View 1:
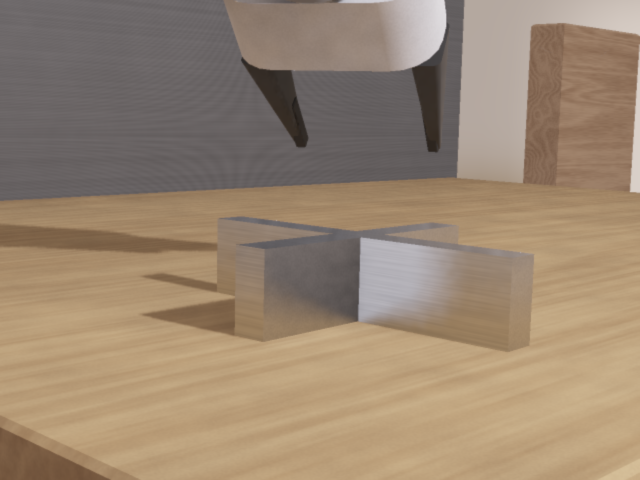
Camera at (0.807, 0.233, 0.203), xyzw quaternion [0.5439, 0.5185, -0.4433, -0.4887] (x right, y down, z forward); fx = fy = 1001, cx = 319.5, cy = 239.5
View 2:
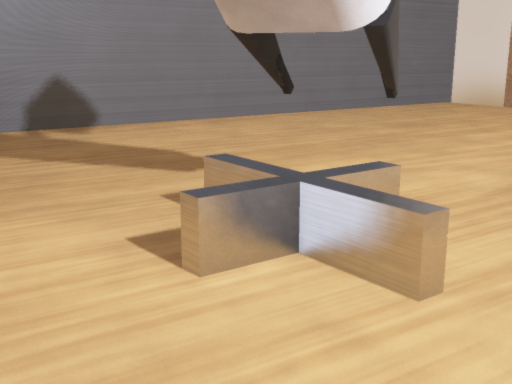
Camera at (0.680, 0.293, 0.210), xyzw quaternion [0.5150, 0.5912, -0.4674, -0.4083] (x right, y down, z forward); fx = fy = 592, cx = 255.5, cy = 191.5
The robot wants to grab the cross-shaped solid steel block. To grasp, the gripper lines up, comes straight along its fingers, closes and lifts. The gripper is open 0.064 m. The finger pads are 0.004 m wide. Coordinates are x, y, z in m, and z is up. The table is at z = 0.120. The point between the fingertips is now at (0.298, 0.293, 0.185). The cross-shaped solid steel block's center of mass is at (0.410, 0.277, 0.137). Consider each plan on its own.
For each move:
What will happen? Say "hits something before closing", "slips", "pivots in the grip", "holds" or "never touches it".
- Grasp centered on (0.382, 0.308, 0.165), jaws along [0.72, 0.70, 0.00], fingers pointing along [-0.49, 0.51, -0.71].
never touches it
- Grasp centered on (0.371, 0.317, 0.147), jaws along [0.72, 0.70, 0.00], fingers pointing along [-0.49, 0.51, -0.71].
pivots in the grip
